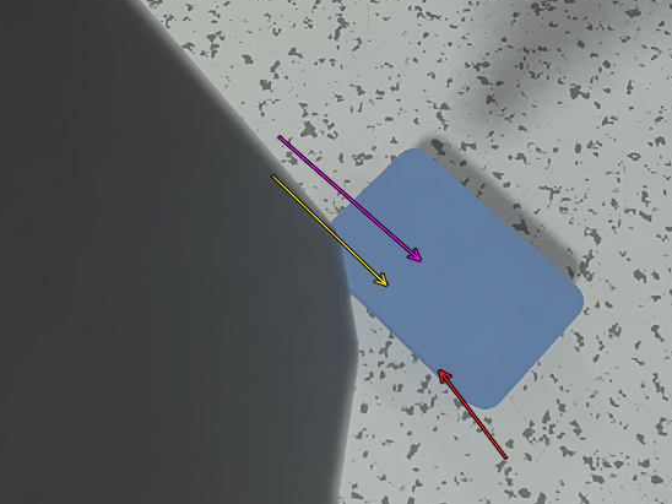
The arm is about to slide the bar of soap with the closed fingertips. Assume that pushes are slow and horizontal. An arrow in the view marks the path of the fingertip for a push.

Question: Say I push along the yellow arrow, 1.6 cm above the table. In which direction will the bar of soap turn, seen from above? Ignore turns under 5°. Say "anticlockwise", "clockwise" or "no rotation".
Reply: anticlockwise
